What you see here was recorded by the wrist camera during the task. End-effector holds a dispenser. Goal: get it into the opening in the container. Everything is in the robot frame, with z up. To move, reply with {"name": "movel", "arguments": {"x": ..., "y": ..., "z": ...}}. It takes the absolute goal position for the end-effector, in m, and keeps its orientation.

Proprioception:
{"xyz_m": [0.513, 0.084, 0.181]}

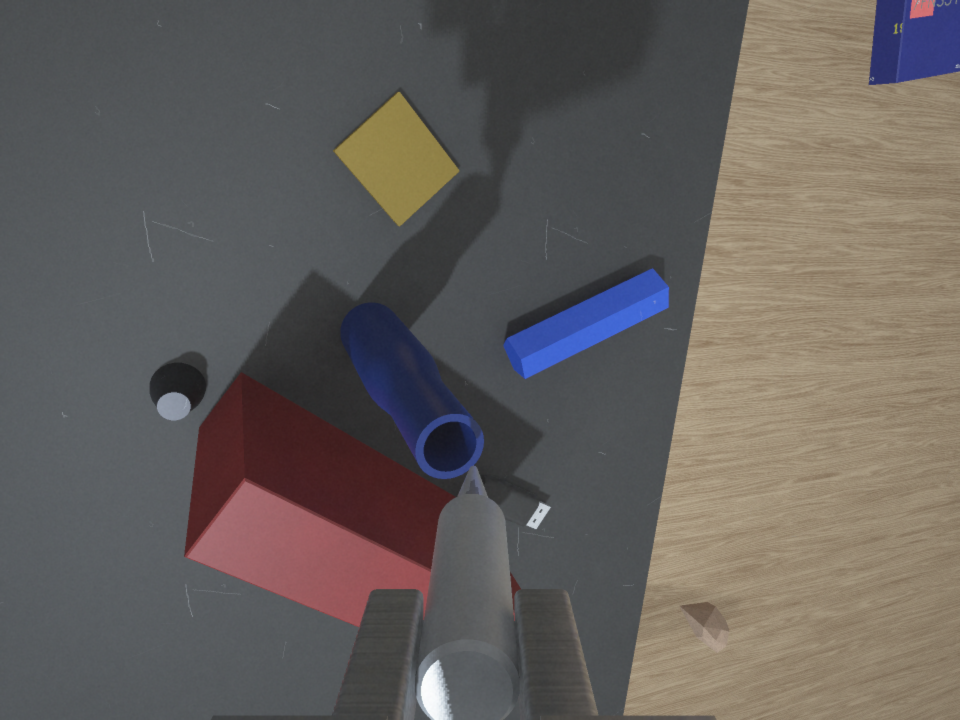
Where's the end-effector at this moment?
[0.513, 0.084, 0.181]
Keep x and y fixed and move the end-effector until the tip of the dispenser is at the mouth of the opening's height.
{"name": "movel", "arguments": {"x": 0.513, "y": 0.084, "z": 0.172}}
